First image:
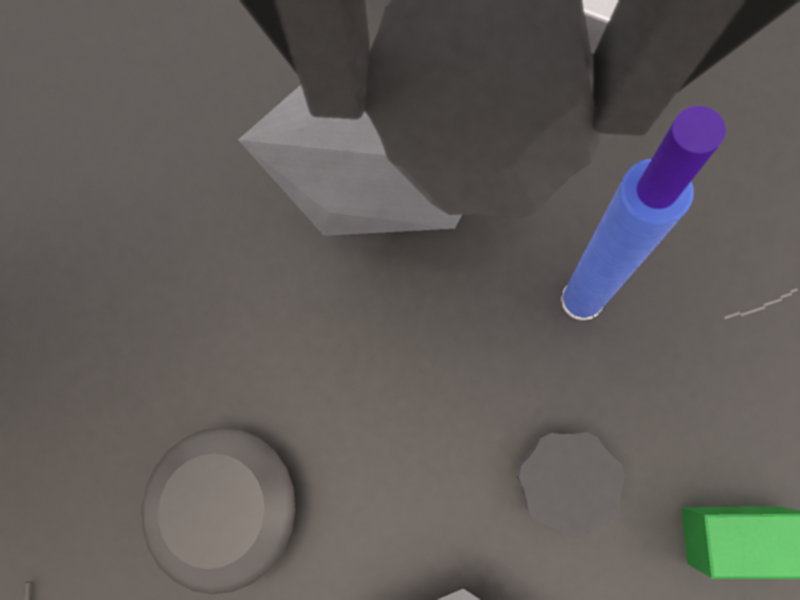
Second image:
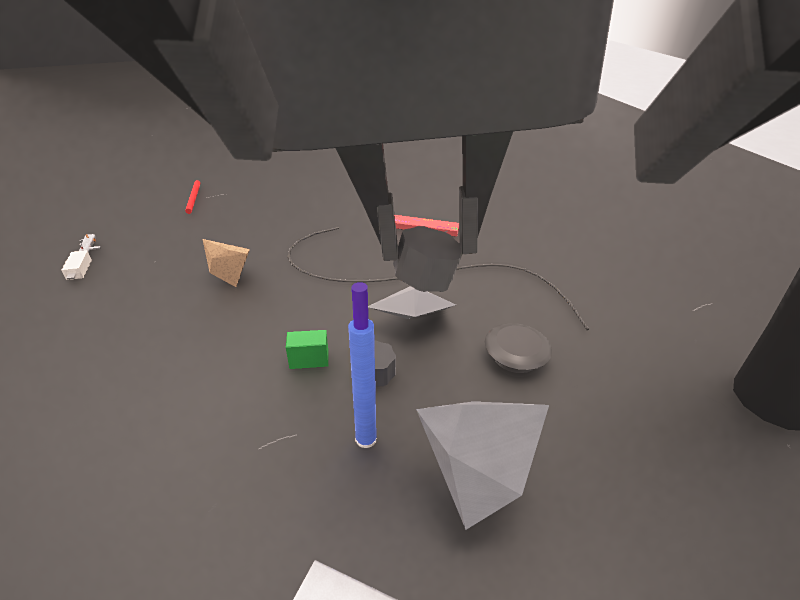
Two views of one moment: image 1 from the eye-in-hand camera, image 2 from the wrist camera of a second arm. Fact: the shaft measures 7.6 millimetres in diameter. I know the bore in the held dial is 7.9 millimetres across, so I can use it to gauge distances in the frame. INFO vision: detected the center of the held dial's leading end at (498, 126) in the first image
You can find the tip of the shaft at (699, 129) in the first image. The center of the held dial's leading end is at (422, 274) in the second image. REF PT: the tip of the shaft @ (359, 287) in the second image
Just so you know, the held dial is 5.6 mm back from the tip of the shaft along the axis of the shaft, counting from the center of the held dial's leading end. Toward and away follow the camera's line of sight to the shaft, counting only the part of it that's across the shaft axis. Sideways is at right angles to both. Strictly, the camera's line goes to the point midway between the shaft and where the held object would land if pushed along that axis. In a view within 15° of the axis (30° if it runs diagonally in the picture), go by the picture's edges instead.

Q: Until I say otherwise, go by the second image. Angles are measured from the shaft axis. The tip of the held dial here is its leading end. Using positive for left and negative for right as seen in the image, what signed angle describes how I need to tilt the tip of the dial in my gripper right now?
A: -13.5°
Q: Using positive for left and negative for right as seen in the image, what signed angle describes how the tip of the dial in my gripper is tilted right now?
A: 13.5°
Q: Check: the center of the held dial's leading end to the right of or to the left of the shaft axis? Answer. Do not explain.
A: right
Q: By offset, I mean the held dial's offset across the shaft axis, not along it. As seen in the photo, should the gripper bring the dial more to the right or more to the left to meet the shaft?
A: It should bring it more to the left.
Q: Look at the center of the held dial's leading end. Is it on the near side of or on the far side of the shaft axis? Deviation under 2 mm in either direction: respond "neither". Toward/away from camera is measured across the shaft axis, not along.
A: far side
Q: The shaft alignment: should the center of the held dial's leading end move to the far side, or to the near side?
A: near side
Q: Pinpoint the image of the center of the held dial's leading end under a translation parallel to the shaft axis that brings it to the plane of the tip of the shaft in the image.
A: (421, 283)
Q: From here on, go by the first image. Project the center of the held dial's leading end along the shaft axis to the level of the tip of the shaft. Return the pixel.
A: (497, 143)
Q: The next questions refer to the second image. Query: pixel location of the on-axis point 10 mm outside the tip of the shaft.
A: (358, 269)
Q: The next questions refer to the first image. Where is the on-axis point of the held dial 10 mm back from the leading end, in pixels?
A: (482, 94)
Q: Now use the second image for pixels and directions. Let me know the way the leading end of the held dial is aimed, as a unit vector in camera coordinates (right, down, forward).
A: [-0.25, 0.78, 0.57]
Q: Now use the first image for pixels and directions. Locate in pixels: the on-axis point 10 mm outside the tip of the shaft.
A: (722, 94)
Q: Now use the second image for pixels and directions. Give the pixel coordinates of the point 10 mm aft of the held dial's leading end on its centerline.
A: (428, 256)
